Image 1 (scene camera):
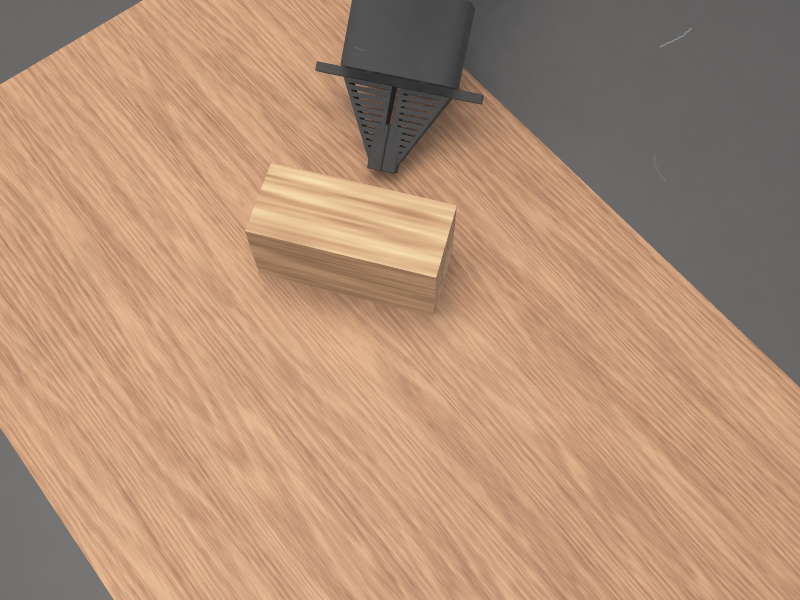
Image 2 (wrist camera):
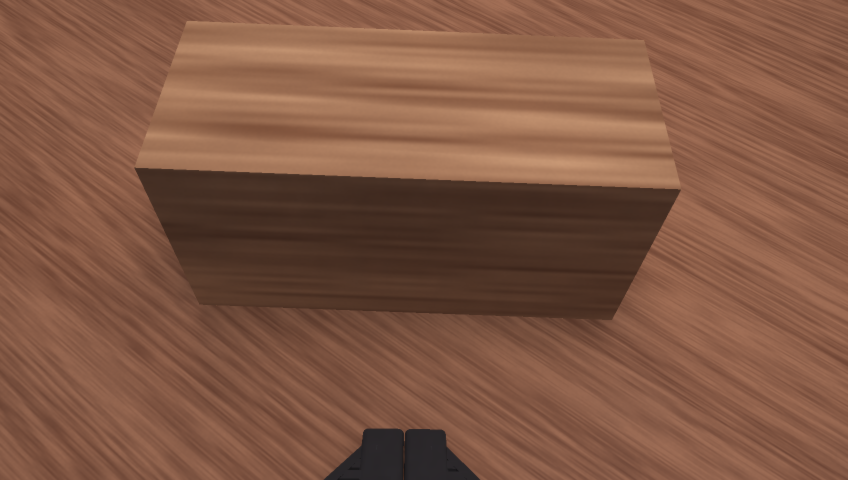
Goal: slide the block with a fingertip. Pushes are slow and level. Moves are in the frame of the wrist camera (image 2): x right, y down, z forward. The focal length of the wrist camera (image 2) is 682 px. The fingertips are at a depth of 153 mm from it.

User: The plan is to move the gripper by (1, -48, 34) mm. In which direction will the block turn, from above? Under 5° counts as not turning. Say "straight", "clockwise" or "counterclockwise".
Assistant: straight
